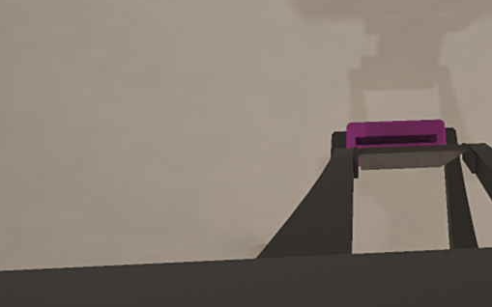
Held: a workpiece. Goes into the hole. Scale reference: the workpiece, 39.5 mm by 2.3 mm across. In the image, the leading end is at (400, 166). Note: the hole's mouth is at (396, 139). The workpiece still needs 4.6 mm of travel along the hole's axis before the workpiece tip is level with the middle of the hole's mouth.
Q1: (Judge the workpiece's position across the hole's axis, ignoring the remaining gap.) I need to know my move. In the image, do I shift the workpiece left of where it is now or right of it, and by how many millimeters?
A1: Left of it, 2 mm
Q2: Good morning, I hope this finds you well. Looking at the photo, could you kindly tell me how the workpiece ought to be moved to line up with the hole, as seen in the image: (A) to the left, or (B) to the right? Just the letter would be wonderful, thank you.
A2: A
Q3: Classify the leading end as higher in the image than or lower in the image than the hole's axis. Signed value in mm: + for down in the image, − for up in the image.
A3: +14
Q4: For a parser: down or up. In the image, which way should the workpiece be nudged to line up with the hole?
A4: up
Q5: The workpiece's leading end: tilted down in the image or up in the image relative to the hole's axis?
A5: Down
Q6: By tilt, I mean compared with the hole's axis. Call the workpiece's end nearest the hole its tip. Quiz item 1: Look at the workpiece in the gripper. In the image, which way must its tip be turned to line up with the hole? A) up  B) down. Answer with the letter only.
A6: A
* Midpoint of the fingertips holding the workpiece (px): (410, 152)
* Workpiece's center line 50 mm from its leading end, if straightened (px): (409, 162)
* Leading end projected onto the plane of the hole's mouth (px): (400, 166)
